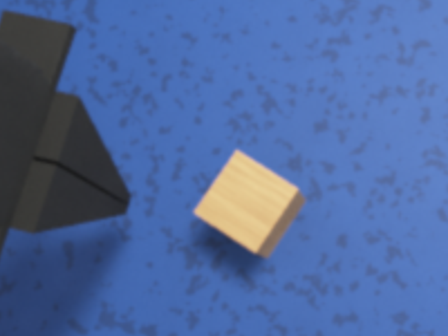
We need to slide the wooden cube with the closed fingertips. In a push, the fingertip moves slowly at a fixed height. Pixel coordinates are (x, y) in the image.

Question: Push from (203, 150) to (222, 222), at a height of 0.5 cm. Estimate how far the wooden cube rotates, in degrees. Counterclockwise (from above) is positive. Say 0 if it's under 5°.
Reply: 26
